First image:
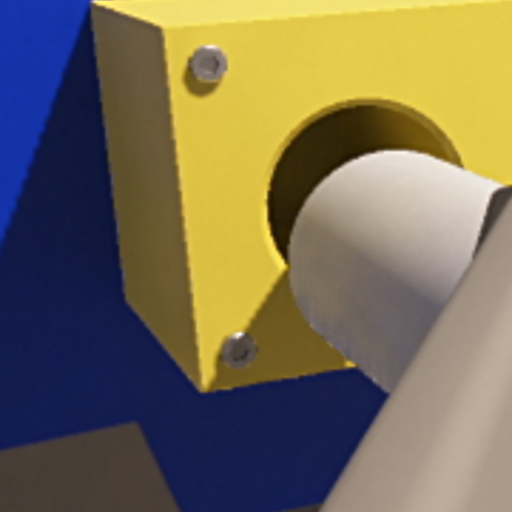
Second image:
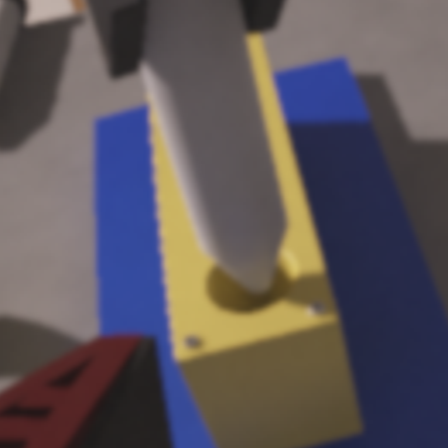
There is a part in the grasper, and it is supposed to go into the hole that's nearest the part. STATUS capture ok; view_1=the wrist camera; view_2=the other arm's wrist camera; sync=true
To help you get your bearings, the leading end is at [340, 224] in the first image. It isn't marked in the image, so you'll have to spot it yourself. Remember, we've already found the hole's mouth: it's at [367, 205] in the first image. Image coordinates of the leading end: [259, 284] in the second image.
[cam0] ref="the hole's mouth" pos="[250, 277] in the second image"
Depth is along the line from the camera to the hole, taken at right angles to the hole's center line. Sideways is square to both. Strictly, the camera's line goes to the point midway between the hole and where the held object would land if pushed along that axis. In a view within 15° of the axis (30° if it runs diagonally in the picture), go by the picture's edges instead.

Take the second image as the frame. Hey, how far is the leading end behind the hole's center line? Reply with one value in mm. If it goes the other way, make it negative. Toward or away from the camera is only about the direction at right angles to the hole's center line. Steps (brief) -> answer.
The second image: leading end at [259, 284], hole at [250, 277]
The first image: leading end at [340, 224], hole at [367, 205]
Let g be the gap along the axis, d the offset away from the second image's camera, and s the offset to the right in the second image
s ≈ 2.0 mm
In the second image it looks -2.9 mm out along the axis: 0.7 g + 0.72 d = -2.9
In the first image it looks 4.3 mm across the axis (down is positive): -0.62 d + 0.79 s = 4.3
Solving: g = 0.4 mm, d = -4.4 mm
=> -4.4
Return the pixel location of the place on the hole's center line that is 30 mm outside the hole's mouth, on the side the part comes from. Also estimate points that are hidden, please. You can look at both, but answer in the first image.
[436, 242]
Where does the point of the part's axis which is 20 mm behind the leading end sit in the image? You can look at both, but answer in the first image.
[382, 250]
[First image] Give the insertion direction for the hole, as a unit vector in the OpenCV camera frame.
[-0.45, -0.18, 0.88]
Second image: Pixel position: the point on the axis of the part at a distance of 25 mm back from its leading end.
[243, 228]
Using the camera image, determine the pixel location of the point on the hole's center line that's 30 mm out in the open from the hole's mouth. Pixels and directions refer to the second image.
[230, 210]
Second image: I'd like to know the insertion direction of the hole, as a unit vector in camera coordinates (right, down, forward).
[0.06, 0.63, 0.78]
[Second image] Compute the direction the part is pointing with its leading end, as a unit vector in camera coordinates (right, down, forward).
[0.06, 0.63, 0.78]
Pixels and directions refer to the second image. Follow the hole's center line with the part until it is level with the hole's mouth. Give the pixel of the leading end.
[259, 285]
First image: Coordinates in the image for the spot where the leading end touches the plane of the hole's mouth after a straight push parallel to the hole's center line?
[339, 224]
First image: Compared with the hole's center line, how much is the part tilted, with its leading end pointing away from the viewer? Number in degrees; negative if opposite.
0
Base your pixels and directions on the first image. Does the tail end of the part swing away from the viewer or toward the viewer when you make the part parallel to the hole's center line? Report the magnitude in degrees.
0°
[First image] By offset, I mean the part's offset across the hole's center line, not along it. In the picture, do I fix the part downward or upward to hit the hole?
Fix it upward in the picture.
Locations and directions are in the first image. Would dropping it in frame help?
No
